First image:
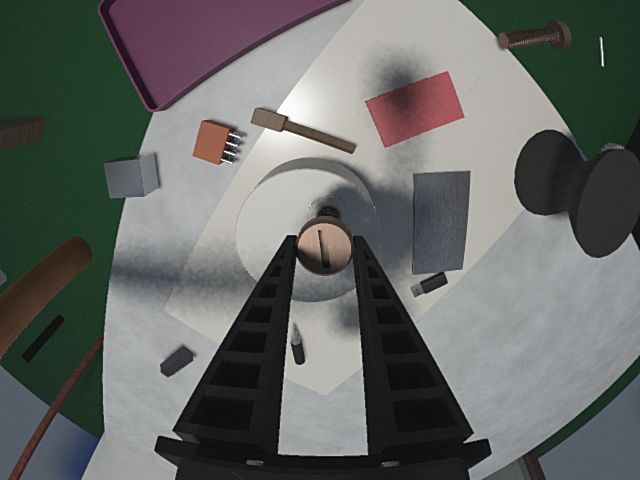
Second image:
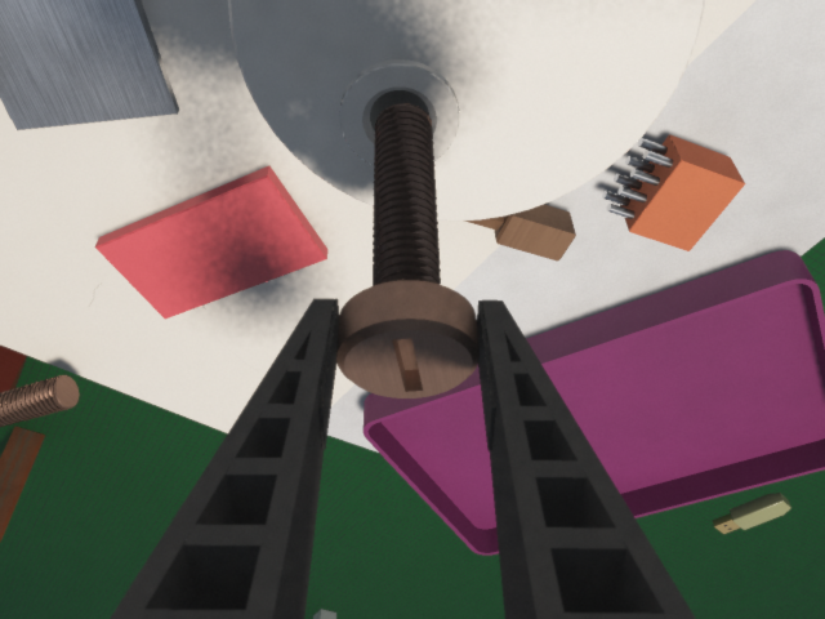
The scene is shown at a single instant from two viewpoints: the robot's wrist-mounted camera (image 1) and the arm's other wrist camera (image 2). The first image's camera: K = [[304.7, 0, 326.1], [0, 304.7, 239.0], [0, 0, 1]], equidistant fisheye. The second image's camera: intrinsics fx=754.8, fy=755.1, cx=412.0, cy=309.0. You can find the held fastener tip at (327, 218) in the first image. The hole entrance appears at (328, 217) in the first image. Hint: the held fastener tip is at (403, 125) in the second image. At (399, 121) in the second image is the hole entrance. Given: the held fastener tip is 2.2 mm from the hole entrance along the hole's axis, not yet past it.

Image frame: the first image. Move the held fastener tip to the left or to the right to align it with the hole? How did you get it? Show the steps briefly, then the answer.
Leading end at (327, 218), hole at (328, 217)
Gap along the axis ≈ 2.2 mm
Pushed straight in, it lands at (327, 217)
Its miss has a component of 1.4 px to the left
Scale that way ≈ 1.32 px/mm
Offset = 1.4 / 1.32 = 1.1 mm
Answer: Right

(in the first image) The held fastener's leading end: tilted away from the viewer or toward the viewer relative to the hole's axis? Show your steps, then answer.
Leading end at (327, 218)
50 mm back along its center line: (325, 235)
If it were straight, that would be at (326, 248)
The difference has a component of 12.6 px toward the viewer
At about 1.5 px/mm, that's 12.6 / 1.5 = 8.4 mm
Its rear end leans asin(8.4 / 50) = 10° that way, so its leading end points away from the viewer
Answer: Away

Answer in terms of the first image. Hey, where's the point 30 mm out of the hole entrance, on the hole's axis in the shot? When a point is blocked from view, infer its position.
(328, 233)

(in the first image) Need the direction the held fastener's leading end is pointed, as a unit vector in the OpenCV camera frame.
[0.02, -0.27, 0.96]

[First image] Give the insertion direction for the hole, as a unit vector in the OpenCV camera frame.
[0.01, -0.43, 0.90]

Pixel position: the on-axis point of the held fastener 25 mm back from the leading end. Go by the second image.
(404, 190)

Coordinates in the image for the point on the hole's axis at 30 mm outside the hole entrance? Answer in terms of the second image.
(399, 184)

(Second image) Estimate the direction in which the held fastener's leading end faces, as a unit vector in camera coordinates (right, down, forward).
[-0.02, -0.81, 0.59]

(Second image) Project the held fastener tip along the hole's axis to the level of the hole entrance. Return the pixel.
(403, 121)

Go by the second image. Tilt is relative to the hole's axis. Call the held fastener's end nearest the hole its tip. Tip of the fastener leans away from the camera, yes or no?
No

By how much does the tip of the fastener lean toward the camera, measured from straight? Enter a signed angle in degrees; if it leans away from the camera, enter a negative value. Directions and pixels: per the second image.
10°
